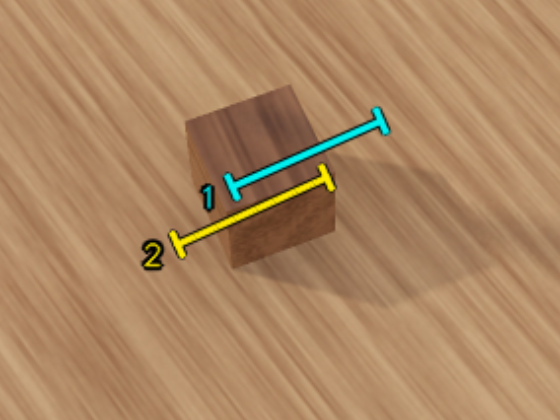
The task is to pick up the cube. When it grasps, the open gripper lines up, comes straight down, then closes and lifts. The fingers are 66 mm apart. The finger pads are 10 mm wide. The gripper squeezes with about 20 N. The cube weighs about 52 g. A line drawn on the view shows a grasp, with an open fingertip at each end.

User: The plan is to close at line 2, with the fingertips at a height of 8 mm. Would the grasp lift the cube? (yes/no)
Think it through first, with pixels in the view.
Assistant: Open fingertips: [177, 244] and [326, 177]
Way in: clear.
The fingers overlap it by 36 mm from their tips.
Width at the pads: 44 mm
Once gripped, the pads press on it head-on.
Weight: about 52 g
Center of mass: [261, 177], 4 mm horizontally from the middle of where it's gripped
The pads can hold that.
Answer: yes
